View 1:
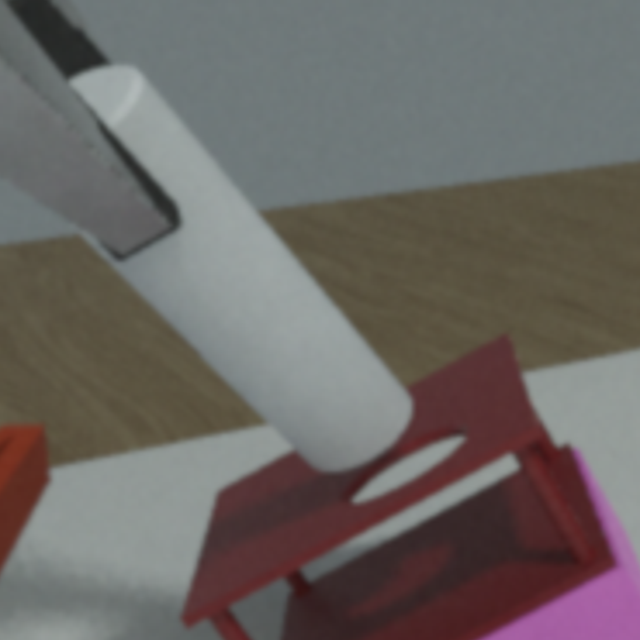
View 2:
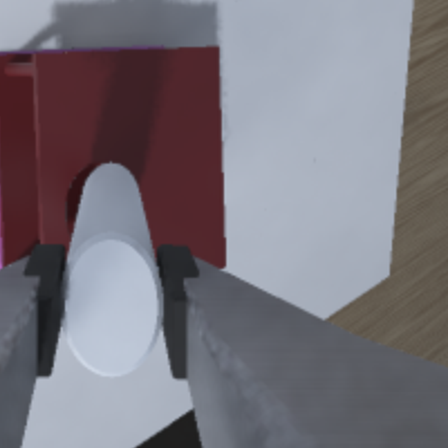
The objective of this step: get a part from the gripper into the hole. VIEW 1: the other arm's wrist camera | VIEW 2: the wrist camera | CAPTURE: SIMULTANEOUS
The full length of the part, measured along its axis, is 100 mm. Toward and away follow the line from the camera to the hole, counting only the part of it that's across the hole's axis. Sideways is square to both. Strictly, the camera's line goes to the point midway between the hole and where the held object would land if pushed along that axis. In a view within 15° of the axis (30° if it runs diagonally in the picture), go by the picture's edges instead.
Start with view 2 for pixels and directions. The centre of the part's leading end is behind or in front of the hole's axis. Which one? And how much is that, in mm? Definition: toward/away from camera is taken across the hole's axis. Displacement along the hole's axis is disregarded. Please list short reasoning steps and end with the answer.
View 2: leading end at (111, 202), hole at (96, 208)
View 1: leading end at (360, 431), hole at (404, 463)
Let g be the gap along the axis, d the offset away from view 2's camera, and s the offset downward in view 2
s ≈ -3.3 mm
In view 2 it looks 3.7 mm out along the axis: 0.54 g + 0.84 d + 0.01 s = 3.7
In view 1 it looks 10.7 mm out along the axis: 0.96 g + 0.25 d - 0.16 s = 10.7
Solving: g = 11.3 mm, d = -2.8 mm
=> in front, 2.8 mm

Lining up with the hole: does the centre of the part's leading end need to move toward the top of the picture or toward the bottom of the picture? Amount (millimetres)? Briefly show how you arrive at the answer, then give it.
Leading end at (111, 202), hole at (96, 208)
Gap along the axis ≈ 11.4 mm
Pushed straight in, it lands at (93, 197)
Its miss has a component of 10.1 px toward the top of the picture
Scale that way ≈ 3.02 px/mm
Offset = 10.1 / 3.02 = 3.3 mm
=> down, 3.3 mm

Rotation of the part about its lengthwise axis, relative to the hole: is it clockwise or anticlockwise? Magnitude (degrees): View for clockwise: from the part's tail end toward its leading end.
clockwise, 3°

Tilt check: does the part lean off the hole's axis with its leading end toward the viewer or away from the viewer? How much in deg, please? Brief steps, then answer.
Leading end at (111, 202)
50 mm back along its center line: (111, 239)
If it were straight, that would be at (212, 235)
The difference has a component of 77.3 px toward the viewer
At about 3.13 px/mm, that's 77.3 / 3.13 = 24.7 mm
Its tail end leans asin(24.7 / 50) = 30° that way, so its leading end points away from the viewer
=> away, 30°
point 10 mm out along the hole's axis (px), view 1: (380, 425)
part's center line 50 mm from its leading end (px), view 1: (235, 293)
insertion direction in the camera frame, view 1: [0.47, 0.82, 0.32]
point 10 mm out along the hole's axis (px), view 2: (112, 214)
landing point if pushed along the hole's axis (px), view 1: (387, 474)

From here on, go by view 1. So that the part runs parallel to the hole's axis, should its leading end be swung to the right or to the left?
left

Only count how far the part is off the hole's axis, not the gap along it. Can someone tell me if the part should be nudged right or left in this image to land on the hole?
It should be nudged right.

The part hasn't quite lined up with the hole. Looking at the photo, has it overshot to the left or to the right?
It has overshot to the left.
